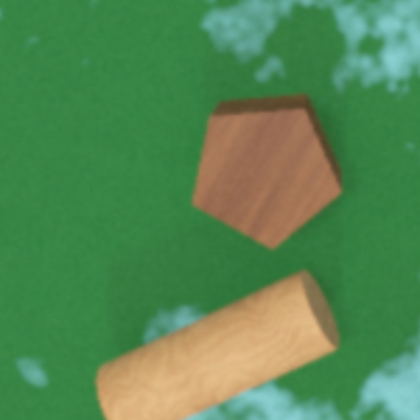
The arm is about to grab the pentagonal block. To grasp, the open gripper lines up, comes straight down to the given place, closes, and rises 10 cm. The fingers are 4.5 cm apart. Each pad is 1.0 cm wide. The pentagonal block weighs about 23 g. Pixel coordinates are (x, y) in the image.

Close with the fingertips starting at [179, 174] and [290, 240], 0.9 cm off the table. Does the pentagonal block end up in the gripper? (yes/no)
yes
